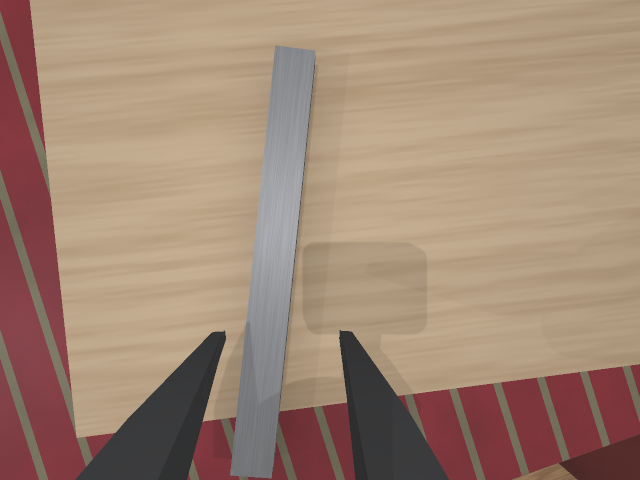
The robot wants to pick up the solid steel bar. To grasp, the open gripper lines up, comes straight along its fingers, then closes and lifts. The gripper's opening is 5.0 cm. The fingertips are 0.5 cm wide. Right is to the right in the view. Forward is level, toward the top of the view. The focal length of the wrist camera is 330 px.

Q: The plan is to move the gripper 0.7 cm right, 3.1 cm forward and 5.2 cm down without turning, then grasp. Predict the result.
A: A finger hits the solid steel bar on the way in.
